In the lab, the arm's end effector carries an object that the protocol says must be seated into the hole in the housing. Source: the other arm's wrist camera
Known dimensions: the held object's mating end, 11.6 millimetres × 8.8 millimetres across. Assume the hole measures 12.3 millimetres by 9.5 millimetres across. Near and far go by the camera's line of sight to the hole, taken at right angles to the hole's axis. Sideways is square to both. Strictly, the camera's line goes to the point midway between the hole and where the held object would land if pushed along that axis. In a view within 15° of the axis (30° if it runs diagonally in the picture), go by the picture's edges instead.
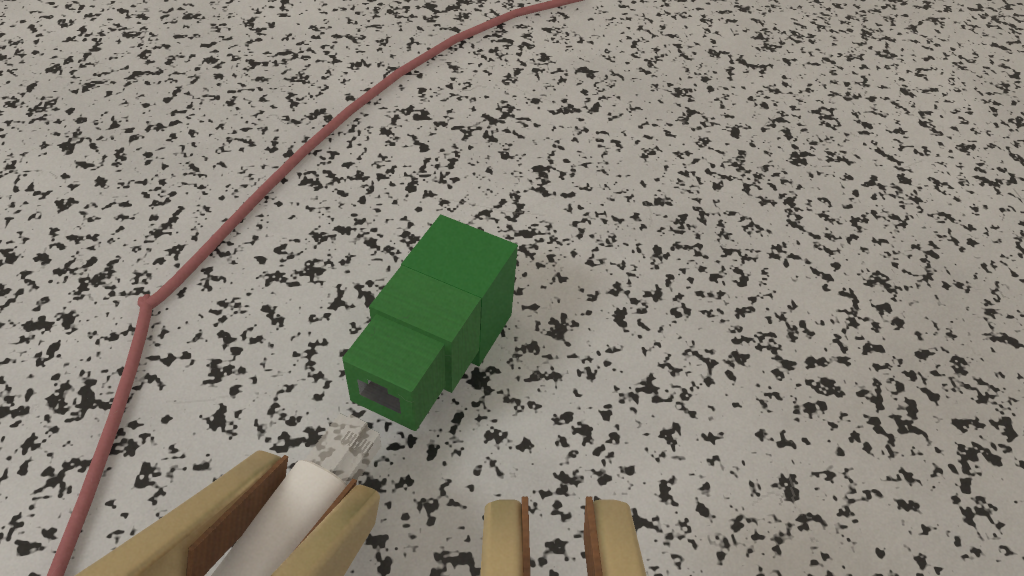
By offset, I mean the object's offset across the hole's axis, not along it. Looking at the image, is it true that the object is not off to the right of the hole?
No

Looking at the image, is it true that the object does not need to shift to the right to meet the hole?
Yes

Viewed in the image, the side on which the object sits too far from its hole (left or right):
Right
